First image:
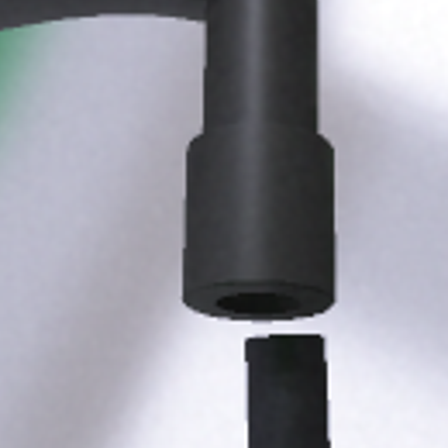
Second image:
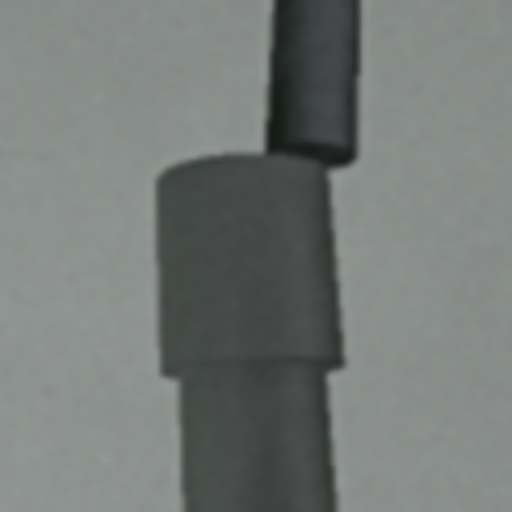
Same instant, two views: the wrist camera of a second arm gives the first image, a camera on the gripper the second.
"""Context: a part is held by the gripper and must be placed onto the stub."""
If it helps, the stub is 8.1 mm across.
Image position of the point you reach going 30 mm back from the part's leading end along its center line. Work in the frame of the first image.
x=261, y=27

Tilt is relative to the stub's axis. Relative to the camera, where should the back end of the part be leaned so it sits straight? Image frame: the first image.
Toward the camera

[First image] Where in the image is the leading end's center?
x=258, y=304

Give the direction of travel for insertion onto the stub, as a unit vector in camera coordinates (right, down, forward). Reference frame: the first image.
[0.03, 0.98, -0.20]

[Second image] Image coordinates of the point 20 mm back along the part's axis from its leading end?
x=255, y=426

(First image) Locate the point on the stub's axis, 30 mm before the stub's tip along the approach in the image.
x=274, y=58

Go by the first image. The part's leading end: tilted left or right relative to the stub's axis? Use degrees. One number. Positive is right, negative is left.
-2.3

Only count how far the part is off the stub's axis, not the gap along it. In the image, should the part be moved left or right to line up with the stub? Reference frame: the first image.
Right

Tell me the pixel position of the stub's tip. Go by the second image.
x=310, y=156

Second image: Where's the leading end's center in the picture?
x=242, y=176

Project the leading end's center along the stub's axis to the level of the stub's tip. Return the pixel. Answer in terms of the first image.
x=259, y=333

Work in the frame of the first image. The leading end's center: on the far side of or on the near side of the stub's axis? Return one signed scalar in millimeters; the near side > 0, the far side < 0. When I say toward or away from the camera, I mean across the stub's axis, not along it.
5.5

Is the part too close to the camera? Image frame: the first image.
Yes.

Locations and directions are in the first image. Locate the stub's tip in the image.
x=285, y=338

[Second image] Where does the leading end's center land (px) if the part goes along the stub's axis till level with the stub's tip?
x=244, y=145
